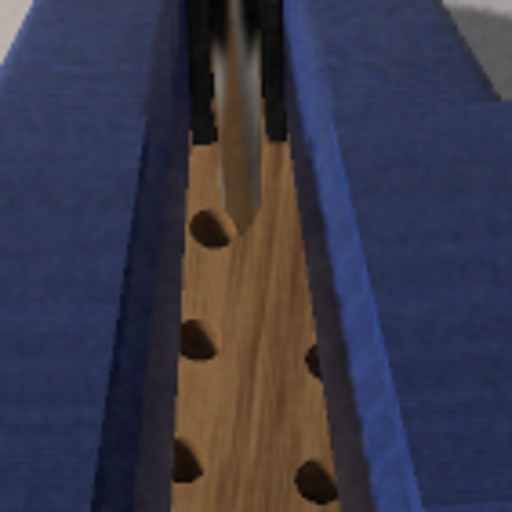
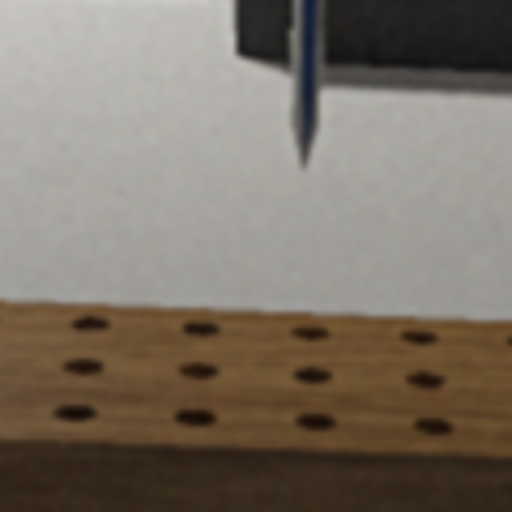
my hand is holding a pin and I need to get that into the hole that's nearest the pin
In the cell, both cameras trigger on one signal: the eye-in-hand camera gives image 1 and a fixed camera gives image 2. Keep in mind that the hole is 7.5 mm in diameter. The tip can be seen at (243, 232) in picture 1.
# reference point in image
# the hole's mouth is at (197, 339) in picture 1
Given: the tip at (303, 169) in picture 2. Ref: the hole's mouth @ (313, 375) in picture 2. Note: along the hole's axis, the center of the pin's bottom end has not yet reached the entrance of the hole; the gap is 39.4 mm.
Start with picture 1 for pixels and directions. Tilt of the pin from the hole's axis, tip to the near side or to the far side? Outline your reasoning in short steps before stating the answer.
Tip at (243, 232)
30 mm back along its center line: (237, 100)
If it were straight, that would be at (286, 100)
The difference has a component of 11.5 px to the near side
At about 6.82 px/mm, that's 11.5 / 6.82 = 1.7 mm
Its top leans asin(1.7 / 30) = 3° that way, so its tip points to the far side
Final answer: far side
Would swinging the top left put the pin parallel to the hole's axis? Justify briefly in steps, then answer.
Tip at (243, 232)
30 mm back along its center line: (237, 100)
If it were straight, that would be at (286, 100)
The difference has a component of 46.8 px left
At about 8.64 px/mm, that's 46.8 / 8.64 = 5.4 mm
Its top leans asin(5.4 / 30) = 10° that way, so its tip points right
Final answer: no
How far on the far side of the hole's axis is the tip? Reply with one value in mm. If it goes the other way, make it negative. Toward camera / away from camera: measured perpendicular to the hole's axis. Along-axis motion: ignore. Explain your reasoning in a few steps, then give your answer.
Picture 1: tip at (243, 232), hole at (197, 339)
Picture 2: tip at (303, 169), hole at (313, 375)
Let g be the gap along the axis, d the offset away from picture 1's camera, and s the offset to the right in picture 1
s ≈ 1.4 mm
In picture 1 it looks 15.3 mm out along the axis: 0.48 g + 0.88 d - 0.01 s = 15.3
In picture 2 it looks 36.0 mm out along the axis: 0.92 g - 0.04 d - 0.38 s = 36.0
Solving: g = 39.5 mm, d = -4.2 mm
Final answer: -4.2
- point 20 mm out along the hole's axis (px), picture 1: (218, 277)
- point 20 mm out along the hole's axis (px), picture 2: (320, 272)
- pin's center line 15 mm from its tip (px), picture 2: (306, 84)
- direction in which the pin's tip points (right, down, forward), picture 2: [-0.04, 1.00, 0.09]
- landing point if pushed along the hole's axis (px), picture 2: (290, 376)
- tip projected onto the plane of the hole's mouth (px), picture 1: (199, 363)
